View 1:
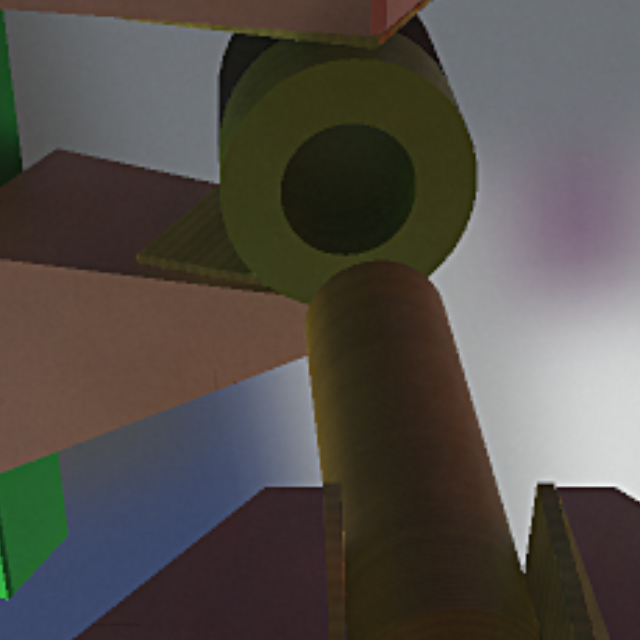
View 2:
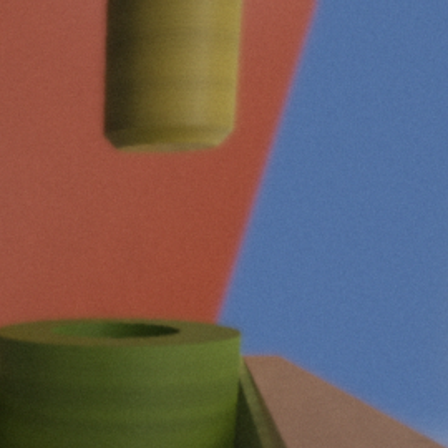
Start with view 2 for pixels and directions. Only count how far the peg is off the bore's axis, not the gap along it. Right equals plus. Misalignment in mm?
3.5 mm
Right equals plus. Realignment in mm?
-3.5 mm
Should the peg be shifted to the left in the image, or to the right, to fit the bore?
It should be shifted to the left.
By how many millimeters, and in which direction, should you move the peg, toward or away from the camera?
1.3 mm toward the camera
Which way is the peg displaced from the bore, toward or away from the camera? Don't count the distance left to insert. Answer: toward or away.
away
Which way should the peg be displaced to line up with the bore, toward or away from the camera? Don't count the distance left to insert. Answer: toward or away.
toward
